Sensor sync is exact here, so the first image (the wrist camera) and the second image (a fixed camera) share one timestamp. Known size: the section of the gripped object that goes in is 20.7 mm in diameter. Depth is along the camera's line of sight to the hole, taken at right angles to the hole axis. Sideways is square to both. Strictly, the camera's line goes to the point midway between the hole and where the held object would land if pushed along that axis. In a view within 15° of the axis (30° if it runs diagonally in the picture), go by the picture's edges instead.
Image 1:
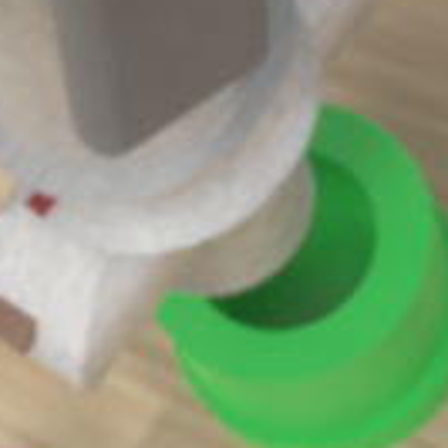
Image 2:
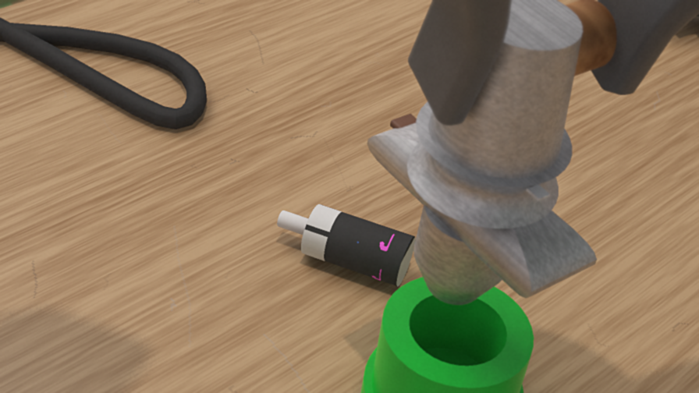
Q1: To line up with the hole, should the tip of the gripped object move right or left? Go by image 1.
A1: Right
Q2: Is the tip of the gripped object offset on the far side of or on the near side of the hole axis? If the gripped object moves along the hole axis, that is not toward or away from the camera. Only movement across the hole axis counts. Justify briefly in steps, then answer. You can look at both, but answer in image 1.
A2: Image 1: tip at (236, 237), hole at (281, 239)
Image 2: tip at (453, 285), hole at (458, 328)
Let g be the gap along the axis, d the offset away from image 1's camera, and s the offset to the right in image 1
s ≈ -4.2 mm
In image 1 it looks 2.6 mm out along the axis: 0.43 g + 0.9 d + 0.02 s = 2.6
In image 2 it looks 8.9 mm out along the axis: 0.7 g + 0.31 d - 0.65 s = 8.9
Solving: g = 9.5 mm, d = -1.6 mm
So: Near side
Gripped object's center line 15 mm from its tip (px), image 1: (201, 176)
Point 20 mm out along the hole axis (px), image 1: (240, 165)
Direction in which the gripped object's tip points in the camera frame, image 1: [0.22, 0.27, 0.94]
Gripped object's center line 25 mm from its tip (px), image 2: (476, 200)
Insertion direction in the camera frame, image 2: [-0.10, 0.76, 0.64]
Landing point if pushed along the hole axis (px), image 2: (446, 314)
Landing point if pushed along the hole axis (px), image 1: (256, 269)
